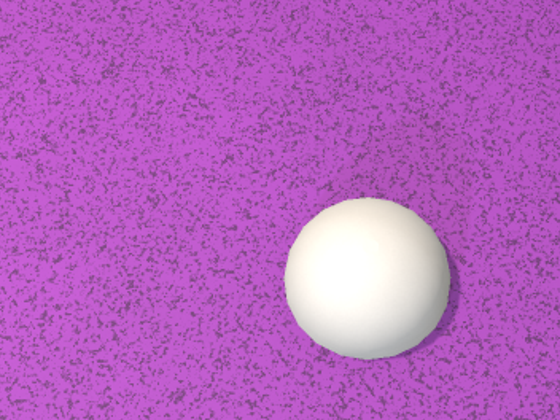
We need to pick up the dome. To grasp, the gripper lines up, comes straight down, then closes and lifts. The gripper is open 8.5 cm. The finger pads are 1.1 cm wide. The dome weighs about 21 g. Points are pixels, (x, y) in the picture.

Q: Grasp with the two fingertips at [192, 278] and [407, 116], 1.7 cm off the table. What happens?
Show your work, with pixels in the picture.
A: Way in: clear.
Between the pads: nothing. They close 0.4 cm to the side of it.
Answer: The fingers miss it, and close on air.
